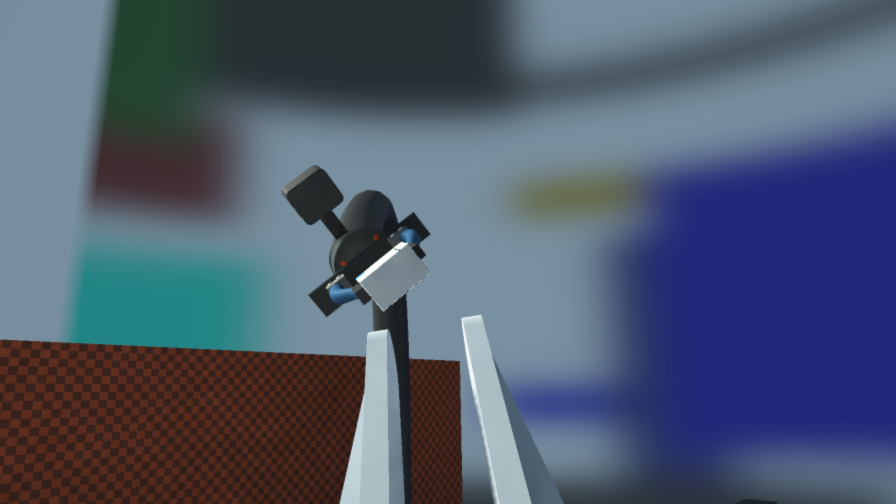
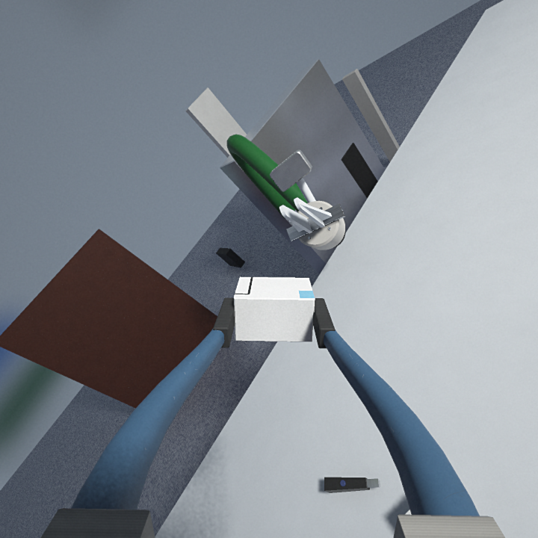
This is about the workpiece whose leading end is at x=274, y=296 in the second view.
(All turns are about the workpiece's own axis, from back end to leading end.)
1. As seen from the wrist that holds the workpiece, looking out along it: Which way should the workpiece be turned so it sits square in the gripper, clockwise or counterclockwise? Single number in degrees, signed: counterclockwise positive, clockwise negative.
1
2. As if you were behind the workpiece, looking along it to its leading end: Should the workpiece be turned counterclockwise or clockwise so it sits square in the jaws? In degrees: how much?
counterclockwise, 1 degree
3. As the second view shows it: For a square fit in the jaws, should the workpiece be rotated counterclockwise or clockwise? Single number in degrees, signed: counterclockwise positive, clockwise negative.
1
